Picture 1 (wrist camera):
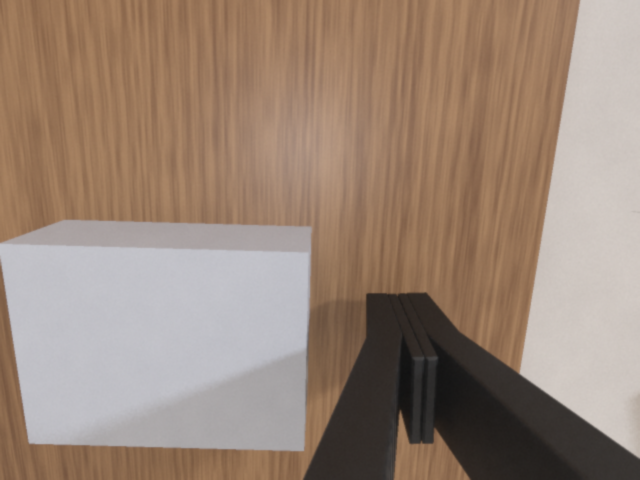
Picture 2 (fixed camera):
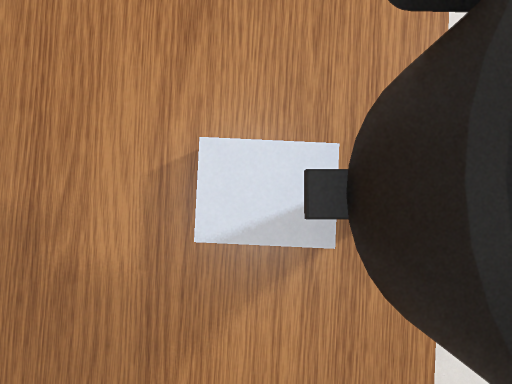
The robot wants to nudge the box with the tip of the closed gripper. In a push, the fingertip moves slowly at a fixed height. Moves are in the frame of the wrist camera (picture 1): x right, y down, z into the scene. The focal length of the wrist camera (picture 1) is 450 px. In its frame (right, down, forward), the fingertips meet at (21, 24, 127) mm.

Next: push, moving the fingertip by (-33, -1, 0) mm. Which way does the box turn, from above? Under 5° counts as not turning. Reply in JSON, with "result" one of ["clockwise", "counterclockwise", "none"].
{"result": "none"}

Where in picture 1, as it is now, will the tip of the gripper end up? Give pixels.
(277, 324)

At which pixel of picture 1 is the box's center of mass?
(177, 329)

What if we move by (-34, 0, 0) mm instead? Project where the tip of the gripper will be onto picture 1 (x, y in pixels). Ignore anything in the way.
(275, 326)

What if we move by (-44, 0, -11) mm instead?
(233, 335)
